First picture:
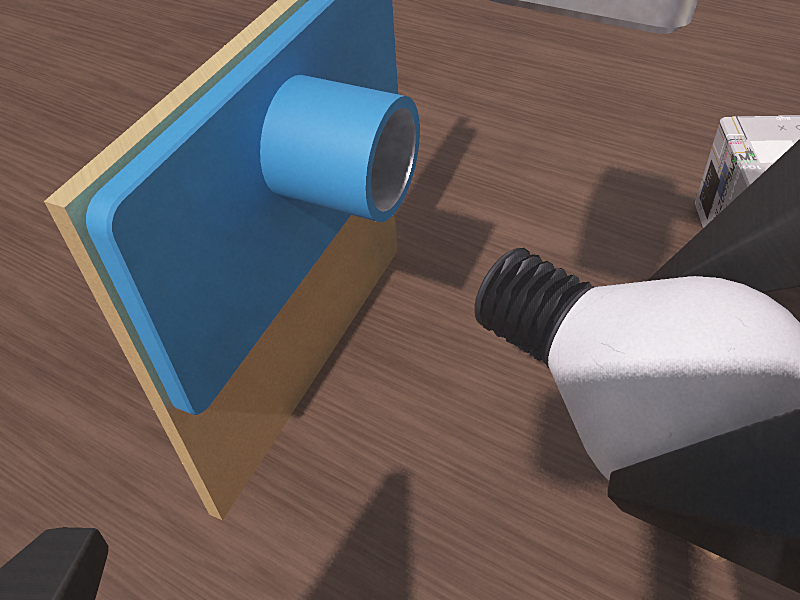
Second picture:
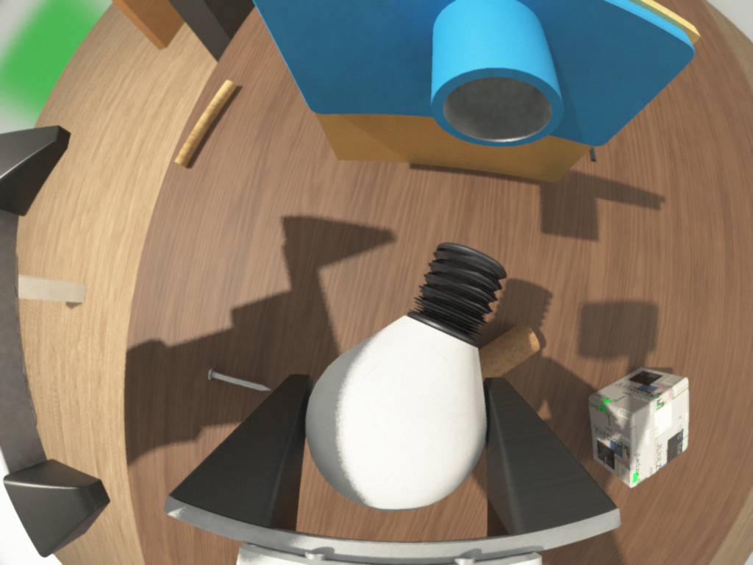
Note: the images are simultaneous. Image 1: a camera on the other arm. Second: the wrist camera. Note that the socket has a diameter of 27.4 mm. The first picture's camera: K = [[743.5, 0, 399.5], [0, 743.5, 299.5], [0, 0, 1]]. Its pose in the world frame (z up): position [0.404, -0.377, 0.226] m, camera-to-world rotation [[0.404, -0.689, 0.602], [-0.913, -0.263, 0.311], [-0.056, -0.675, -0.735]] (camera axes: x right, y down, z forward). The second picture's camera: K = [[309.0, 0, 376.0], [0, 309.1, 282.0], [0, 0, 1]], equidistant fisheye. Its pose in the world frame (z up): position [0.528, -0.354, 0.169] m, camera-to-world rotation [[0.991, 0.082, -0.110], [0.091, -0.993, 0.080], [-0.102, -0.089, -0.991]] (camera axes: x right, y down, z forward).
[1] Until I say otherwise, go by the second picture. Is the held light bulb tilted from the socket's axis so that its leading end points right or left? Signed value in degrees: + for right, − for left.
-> +17.8
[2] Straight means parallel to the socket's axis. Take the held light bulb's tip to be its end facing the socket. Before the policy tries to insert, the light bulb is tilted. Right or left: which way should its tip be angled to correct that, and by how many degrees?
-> Left, 17.8 degrees
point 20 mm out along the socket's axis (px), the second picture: (501,184)
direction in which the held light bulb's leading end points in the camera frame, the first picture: [-0.72, -0.46, 0.51]
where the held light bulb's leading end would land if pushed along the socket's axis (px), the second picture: (475,174)
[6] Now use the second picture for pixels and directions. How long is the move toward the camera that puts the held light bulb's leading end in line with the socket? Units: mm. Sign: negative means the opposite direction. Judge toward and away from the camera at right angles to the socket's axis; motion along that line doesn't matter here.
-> +37
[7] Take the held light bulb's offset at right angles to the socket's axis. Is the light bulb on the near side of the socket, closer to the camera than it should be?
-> No
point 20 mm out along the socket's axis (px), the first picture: (465,177)
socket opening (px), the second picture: (497,113)
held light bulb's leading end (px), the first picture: (500,286)
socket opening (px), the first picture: (394,160)
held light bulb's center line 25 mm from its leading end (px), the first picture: (573,327)
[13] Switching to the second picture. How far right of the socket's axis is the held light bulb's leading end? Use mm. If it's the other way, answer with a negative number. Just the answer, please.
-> -7
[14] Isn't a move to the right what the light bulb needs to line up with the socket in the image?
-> Yes
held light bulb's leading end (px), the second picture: (472,259)
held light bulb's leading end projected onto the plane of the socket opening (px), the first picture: (403,258)
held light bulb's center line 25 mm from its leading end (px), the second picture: (442,329)
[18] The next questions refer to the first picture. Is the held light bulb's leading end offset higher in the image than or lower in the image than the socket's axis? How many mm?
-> 26 mm lower
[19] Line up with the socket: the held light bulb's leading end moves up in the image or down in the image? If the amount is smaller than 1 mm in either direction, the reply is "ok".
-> up
